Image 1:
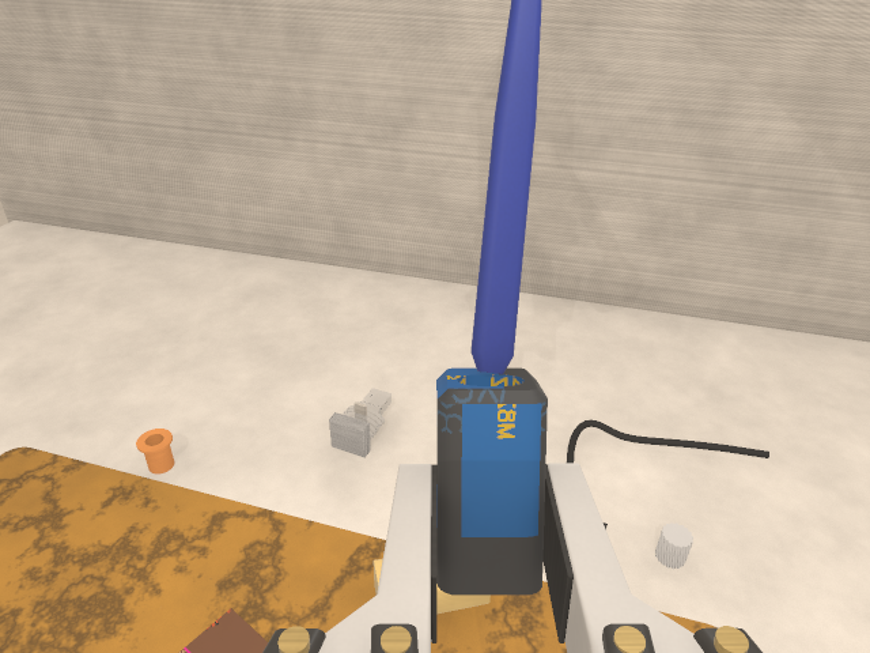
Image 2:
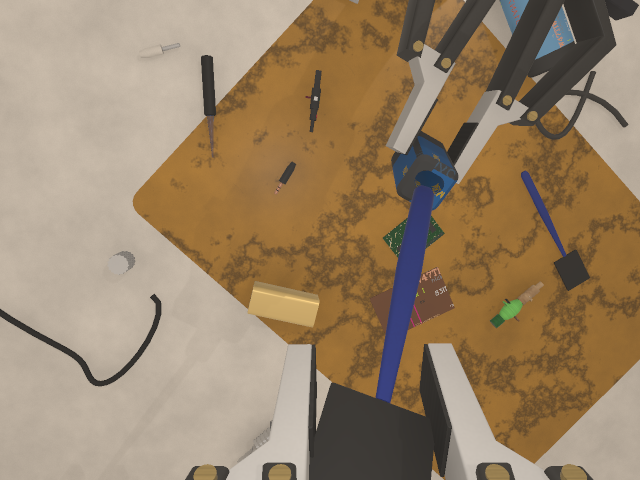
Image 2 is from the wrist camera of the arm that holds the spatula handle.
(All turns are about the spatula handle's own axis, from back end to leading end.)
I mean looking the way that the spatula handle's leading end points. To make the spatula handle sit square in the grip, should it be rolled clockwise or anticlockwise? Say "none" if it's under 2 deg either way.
anticlockwise

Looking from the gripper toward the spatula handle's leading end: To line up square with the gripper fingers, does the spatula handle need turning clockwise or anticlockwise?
anticlockwise

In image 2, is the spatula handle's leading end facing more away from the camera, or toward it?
away

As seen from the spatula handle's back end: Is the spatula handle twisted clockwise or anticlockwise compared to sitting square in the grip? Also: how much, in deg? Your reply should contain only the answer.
12.9 deg clockwise
